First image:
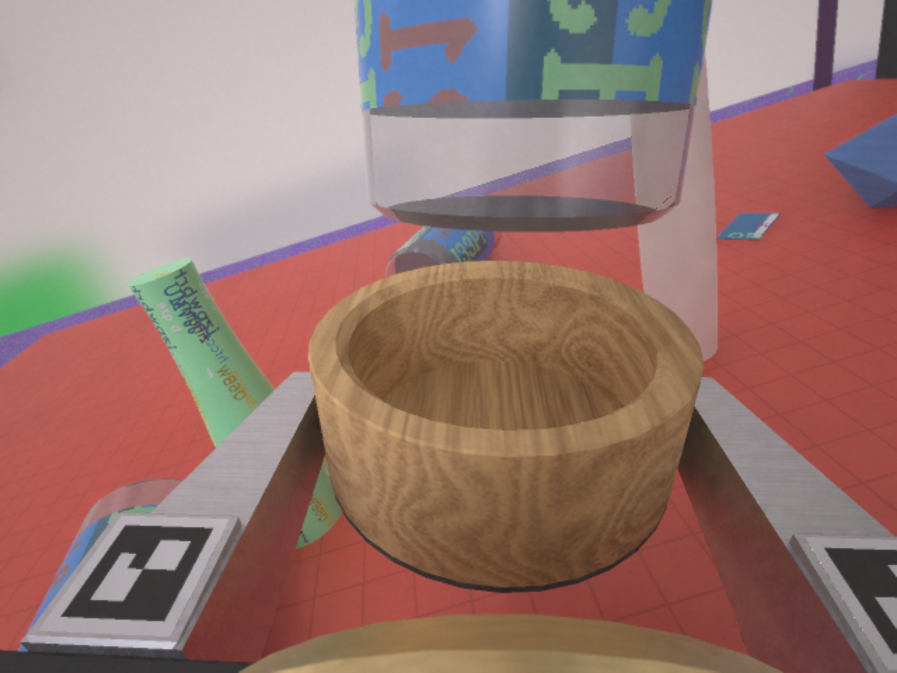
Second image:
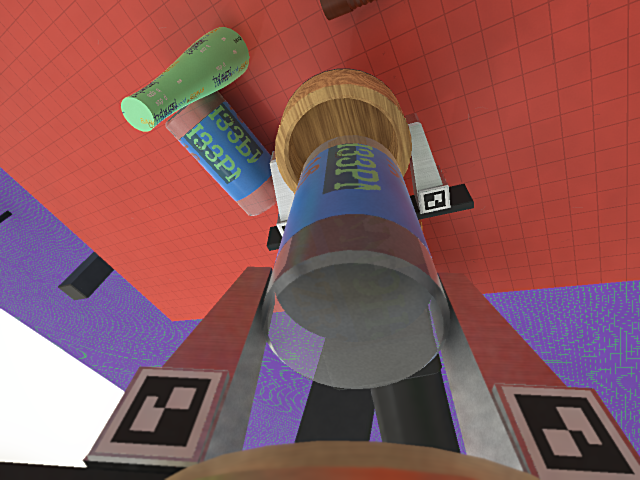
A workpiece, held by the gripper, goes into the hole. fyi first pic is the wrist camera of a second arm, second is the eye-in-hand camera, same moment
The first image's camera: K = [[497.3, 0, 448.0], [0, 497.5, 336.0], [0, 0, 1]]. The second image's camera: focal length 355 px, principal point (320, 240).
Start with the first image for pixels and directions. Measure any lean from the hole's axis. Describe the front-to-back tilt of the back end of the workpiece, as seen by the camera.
Leaning away from the camera

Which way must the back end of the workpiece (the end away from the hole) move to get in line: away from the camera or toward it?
Toward it

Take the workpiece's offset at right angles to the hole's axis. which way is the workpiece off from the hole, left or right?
right

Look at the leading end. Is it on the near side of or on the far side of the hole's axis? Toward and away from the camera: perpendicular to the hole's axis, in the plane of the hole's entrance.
near side

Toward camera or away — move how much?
3.8 mm away from the camera.
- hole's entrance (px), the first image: (499, 325)
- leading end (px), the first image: (517, 209)
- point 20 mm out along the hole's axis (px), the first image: (502, 221)
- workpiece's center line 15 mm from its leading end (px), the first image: (521, 105)
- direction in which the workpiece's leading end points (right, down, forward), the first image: [0.01, 0.93, 0.37]
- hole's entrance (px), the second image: (342, 155)
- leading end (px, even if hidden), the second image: (350, 183)
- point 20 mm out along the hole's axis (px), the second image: (343, 174)
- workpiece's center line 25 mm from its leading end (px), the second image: (350, 207)
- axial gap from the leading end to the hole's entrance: 23.0 mm
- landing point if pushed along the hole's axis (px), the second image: (348, 161)
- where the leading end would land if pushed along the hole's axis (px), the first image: (511, 335)
